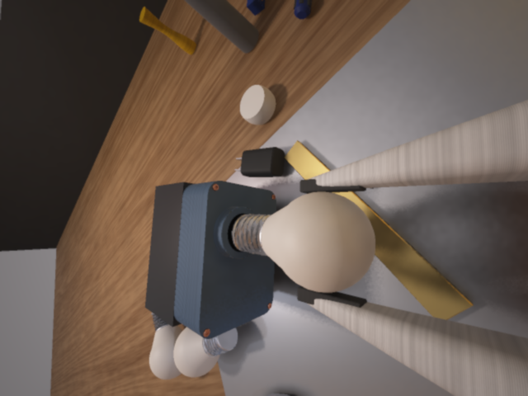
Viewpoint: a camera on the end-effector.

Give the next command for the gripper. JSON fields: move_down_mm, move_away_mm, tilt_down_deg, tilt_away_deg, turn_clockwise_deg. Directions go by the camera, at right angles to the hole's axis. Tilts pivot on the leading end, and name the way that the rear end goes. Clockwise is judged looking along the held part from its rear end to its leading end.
{"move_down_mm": 0.1, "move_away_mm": 0.0, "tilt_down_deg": 0, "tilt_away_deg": 0, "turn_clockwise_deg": 0}
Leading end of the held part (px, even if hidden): (245, 232)
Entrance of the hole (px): (242, 232)
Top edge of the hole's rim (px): (244, 213)
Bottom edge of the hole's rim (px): (240, 252)
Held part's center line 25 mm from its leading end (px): (273, 235)
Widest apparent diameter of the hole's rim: 39 px
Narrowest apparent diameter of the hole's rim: 28 px
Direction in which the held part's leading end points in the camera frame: [-0.76, 0.03, 0.65]
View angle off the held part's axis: 44.7°
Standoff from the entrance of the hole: 3 mm
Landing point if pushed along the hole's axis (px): (242, 232)
